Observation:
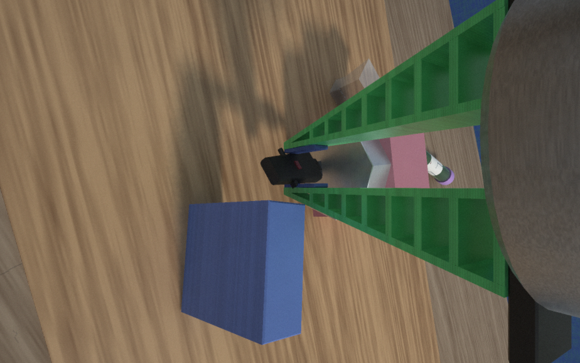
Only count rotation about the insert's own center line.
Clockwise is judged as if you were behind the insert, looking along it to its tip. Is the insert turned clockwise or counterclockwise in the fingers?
counterclockwise
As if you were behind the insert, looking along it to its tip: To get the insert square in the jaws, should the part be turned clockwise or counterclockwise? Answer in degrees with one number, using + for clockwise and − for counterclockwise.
30
